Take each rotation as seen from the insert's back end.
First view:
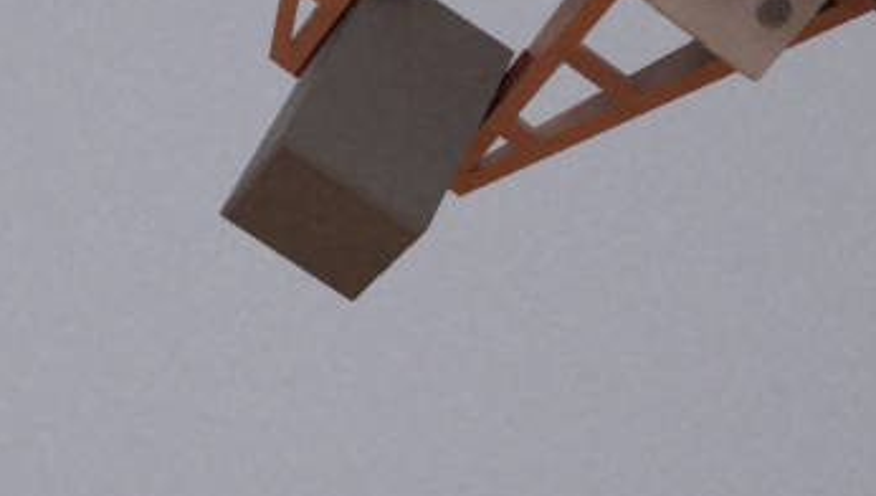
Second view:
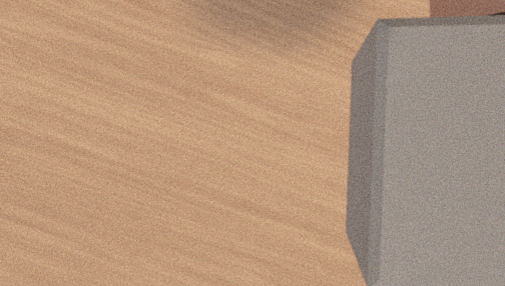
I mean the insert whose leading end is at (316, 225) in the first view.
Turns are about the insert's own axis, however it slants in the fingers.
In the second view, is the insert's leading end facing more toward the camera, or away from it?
Away
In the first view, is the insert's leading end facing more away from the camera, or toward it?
Toward
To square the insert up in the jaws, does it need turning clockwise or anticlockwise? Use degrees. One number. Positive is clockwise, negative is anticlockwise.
-2
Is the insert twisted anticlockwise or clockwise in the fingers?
Clockwise
